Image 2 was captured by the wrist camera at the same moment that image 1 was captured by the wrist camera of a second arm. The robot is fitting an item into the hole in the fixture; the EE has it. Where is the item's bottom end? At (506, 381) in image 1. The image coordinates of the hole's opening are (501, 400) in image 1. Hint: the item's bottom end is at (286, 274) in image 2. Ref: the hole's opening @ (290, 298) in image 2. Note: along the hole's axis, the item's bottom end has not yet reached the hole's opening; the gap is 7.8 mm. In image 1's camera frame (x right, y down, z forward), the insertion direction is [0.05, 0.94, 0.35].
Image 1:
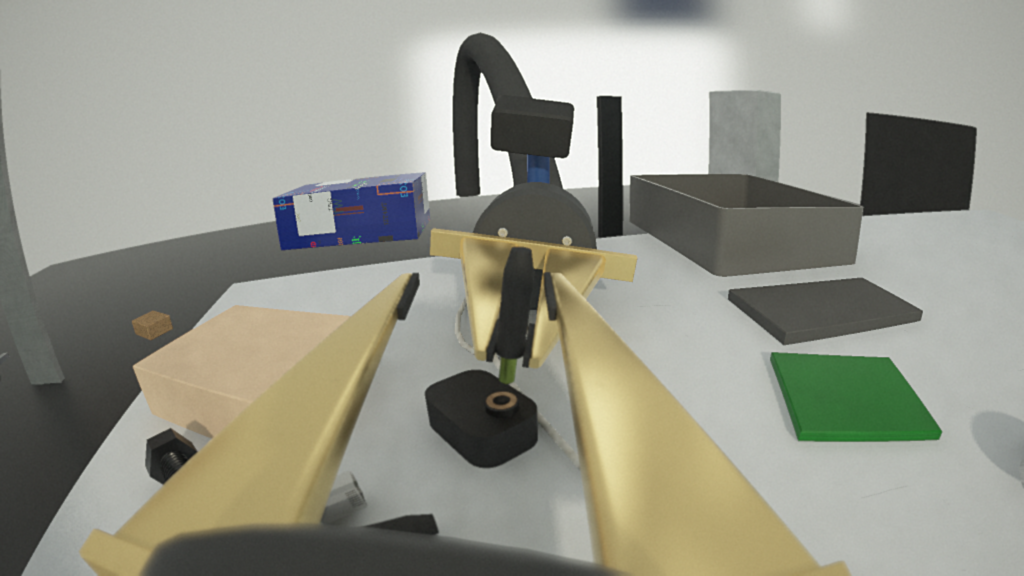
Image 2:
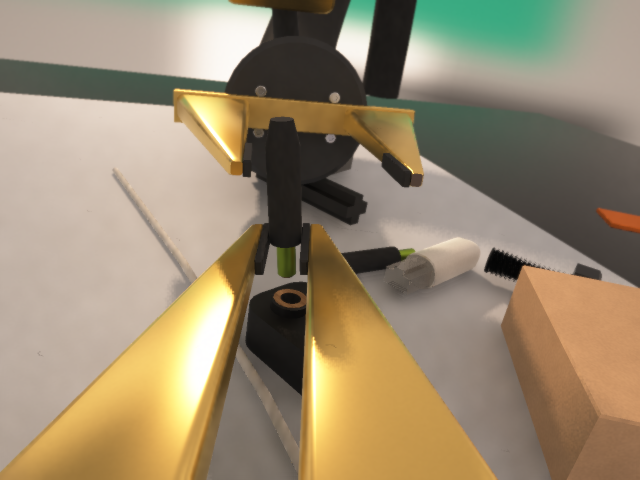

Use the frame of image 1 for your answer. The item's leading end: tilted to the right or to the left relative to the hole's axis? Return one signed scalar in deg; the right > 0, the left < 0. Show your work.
Leading end at (506, 381)
30 mm back along its center line: (516, 297)
If it were straight, that would be at (501, 296)
The difference has a component of 14.8 px to the right
At about 3.31 px/mm, that's 14.8 / 3.31 = 4.5 mm
Its back end leans asin(4.5 / 30) = 9° that way, so its leading end points to the left
=> -9
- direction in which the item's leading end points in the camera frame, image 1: [-0.10, 0.93, 0.36]
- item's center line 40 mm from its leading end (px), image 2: (282, 139)
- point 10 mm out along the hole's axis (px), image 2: (295, 269)
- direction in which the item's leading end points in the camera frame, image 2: [0.00, 0.91, 0.42]
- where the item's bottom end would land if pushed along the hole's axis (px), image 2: (283, 297)
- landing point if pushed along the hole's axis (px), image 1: (507, 400)
